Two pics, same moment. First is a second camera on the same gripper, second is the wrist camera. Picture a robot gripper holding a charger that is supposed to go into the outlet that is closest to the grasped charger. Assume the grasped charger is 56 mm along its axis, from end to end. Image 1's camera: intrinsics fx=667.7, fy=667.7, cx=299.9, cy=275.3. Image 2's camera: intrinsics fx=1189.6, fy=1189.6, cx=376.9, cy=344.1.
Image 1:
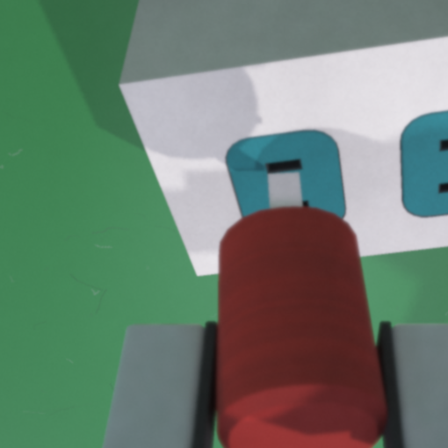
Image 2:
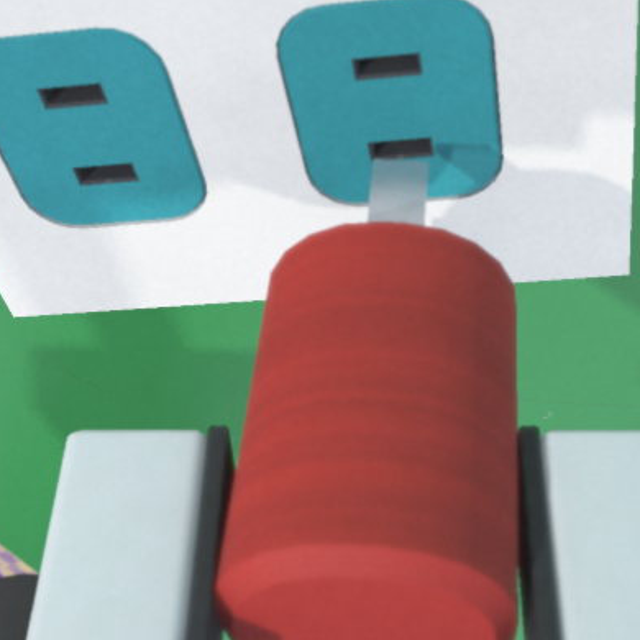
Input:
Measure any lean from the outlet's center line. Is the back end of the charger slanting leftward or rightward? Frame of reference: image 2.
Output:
It slants leftward.
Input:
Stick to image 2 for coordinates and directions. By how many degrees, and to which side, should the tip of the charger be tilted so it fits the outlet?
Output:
2° to the left
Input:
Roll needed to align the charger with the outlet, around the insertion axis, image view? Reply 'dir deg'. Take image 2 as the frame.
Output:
ccw 8
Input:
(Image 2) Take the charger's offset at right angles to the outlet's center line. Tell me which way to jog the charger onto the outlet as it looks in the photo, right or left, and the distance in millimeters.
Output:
Left, 1.1 millimeters
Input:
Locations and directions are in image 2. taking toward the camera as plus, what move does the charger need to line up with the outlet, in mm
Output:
+6.1 mm
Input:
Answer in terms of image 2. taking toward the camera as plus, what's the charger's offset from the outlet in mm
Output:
-6.1 mm
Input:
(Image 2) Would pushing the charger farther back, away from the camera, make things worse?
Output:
Yes
